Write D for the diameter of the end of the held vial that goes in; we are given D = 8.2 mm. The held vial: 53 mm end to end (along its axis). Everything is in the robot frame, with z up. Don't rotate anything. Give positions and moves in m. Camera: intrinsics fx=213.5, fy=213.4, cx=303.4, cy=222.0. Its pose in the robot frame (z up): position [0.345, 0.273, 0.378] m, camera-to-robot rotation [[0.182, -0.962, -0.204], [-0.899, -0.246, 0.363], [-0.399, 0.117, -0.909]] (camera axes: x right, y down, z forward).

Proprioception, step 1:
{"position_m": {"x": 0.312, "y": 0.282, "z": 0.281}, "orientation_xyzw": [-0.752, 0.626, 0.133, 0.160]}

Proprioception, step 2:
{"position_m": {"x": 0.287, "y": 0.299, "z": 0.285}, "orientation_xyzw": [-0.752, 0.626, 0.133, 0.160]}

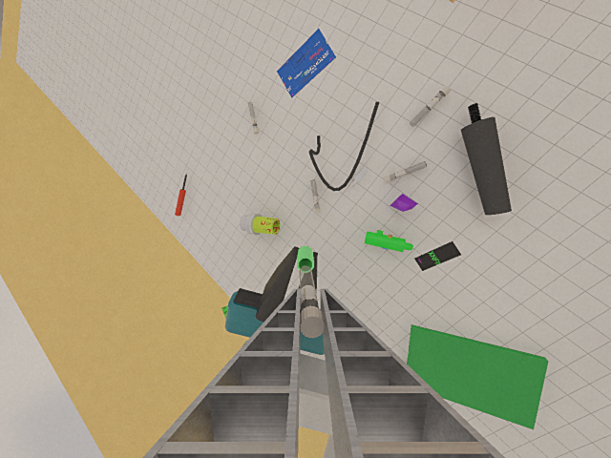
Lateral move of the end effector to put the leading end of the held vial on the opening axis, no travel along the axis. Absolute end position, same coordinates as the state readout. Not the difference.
{"x": 0.284, "y": 0.298, "z": 0.285}
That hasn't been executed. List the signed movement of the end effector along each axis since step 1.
{"x": -0.025, "y": 0.017, "z": 0.004}
